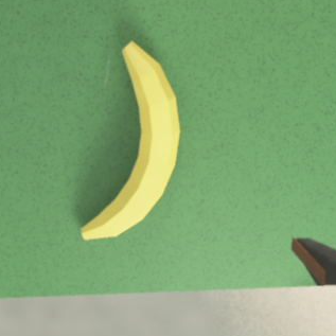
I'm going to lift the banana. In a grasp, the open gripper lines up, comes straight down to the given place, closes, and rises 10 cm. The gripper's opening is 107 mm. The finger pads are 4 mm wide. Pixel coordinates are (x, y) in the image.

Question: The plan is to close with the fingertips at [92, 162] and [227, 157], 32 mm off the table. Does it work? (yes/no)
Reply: no
